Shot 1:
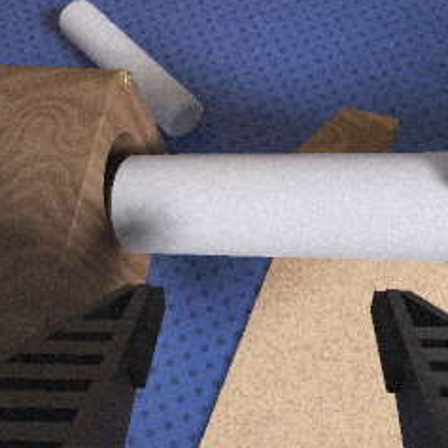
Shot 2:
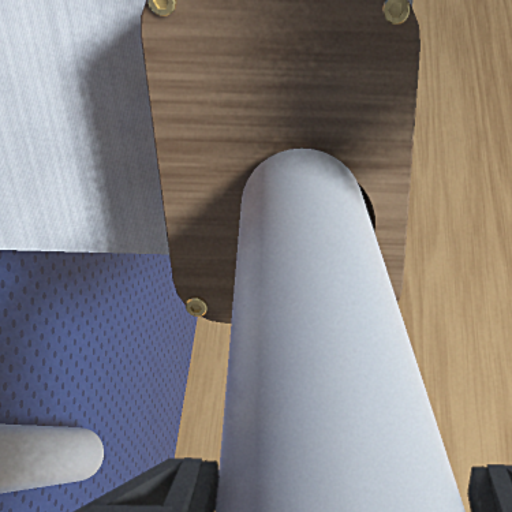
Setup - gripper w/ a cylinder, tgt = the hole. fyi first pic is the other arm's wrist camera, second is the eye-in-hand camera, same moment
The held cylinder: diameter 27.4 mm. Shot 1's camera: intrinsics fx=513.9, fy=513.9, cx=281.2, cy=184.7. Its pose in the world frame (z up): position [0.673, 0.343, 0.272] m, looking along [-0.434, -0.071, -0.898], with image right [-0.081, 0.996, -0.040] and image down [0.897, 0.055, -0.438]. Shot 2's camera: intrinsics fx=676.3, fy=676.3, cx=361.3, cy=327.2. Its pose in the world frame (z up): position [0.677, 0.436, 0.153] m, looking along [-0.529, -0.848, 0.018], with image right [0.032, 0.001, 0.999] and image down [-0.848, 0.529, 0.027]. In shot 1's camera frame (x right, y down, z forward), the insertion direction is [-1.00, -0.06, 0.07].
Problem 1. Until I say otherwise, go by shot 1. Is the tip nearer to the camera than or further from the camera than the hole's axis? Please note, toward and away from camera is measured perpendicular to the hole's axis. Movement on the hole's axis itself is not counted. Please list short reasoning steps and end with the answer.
Shot 1: tip at (129, 203), hole at (124, 182)
Shot 2: tip at (302, 204), hole at (315, 223)
Let g be the gap along the axis, d the offset away from shot 1's camera, and s the offset downward in shot 1
s ≈ 5.9 mm
In shot 1 it looks 1.6 mm out along the axis: 0.93 g + 0.36 d - 0.01 s = 1.6
In shot 2 it looks -3.7 mm across the axis (right is positive): -0.85 d - 0.53 s = -3.7
Solving: g = 1.5 mm, d = 0.7 mm
Final answer: further
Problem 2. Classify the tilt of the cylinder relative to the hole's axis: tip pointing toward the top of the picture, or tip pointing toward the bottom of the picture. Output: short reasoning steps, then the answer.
Tip at (129, 203)
50 mm back along its center line: (305, 205)
If it were straight, that would be at (306, 214)
The difference has a component of 8.9 px toward the top of the picture
At about 3.71 px/mm, that's 8.9 / 3.71 = 2.4 mm
Its rear end leans asin(2.4 / 50) = 3° that way, so its tip points toward the bottom of the picture
Final answer: down
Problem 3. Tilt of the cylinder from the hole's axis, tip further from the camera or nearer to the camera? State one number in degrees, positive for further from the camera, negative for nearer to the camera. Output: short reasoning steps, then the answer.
If it were straight, the cylinder would be seen about 70° from end-on
It's seen about 63° from end-on
Its rear end leans 70 - 63 = 7° nearer to the camera, so its tip points further from the camera
Final answer: 7
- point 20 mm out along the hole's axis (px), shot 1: (194, 186)
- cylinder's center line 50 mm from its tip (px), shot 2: (315, 317)
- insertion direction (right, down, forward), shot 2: [0.00, -0.53, 0.85]
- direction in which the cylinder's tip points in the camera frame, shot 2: [-0.12, -0.53, 0.84]
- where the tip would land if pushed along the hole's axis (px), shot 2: (302, 202)
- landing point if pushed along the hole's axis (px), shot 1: (123, 203)
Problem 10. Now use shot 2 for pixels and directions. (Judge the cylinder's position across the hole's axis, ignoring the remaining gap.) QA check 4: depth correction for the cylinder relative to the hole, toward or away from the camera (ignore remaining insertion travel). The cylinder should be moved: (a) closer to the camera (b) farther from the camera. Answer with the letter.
b
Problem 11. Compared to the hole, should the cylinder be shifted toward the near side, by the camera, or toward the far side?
Toward the far side, 4.5 mm.
